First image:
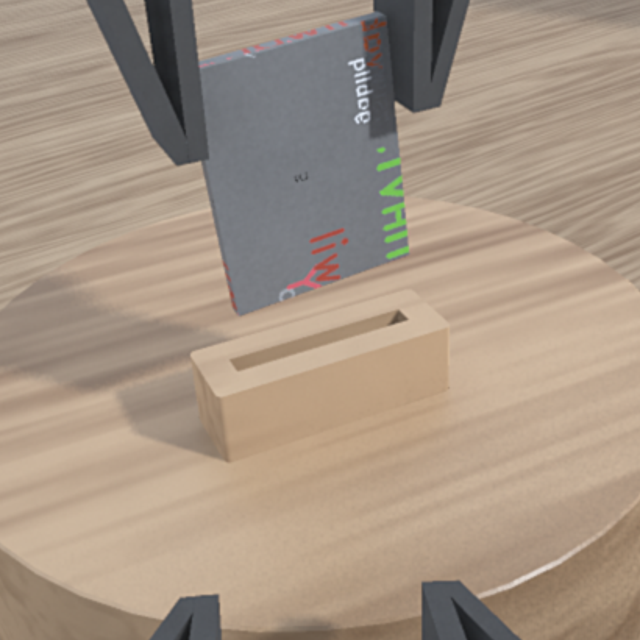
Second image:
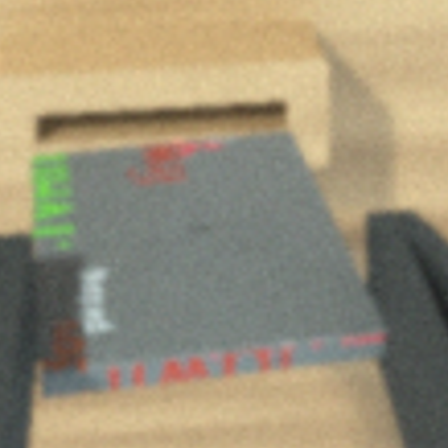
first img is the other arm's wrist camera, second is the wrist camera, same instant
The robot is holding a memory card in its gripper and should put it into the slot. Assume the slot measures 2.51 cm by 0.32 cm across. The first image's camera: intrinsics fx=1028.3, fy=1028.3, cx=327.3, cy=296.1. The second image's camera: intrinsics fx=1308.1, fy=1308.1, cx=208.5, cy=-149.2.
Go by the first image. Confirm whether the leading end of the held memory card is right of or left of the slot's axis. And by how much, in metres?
right, 0.0007 m
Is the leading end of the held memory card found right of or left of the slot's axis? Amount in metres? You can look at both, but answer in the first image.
right, 0.0007 m
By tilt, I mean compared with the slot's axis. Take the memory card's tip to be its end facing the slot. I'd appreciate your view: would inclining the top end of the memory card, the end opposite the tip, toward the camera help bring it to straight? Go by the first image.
No
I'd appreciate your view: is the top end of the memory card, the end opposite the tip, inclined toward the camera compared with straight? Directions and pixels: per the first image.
Yes
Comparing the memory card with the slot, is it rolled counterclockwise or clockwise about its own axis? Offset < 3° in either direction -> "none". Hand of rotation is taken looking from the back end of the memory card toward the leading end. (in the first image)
none
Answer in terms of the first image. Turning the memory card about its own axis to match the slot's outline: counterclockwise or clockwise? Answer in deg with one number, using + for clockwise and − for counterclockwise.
0
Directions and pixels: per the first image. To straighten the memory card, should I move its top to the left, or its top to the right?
Top to the right
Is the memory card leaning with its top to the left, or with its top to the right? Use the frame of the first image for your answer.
Top to the left
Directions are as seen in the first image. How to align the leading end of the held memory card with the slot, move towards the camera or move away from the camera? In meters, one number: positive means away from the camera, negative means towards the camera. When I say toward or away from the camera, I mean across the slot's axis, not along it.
0.0015
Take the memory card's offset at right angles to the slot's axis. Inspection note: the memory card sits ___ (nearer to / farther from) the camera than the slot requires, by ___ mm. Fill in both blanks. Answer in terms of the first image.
Nearer to, 1.5 mm
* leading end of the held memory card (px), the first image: x=323, y=282
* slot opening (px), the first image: x=321, y=339
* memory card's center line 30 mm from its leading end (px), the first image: x=288, y=57
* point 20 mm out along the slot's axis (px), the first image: x=311, y=203
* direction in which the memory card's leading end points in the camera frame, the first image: [0.13, 0.83, 0.55]
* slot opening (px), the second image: x=161, y=122
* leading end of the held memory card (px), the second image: x=163, y=152
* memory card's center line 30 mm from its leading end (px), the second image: x=212, y=348
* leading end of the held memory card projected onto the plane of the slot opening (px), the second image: x=160, y=106
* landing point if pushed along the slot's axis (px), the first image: x=327, y=345
